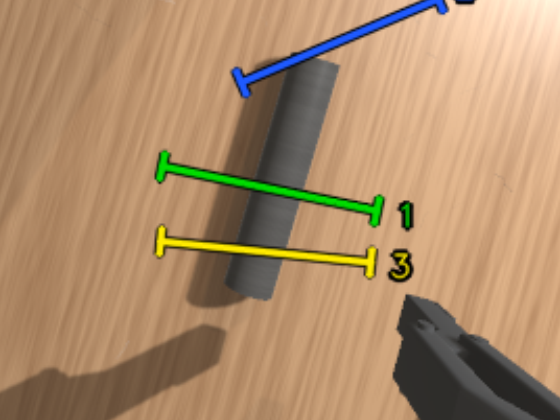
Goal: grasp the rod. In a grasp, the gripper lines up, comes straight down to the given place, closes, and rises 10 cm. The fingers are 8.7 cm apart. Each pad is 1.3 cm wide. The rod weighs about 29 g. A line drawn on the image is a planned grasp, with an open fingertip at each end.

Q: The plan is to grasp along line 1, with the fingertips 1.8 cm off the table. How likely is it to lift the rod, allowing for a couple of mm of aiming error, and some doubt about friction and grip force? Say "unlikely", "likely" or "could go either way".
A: unlikely
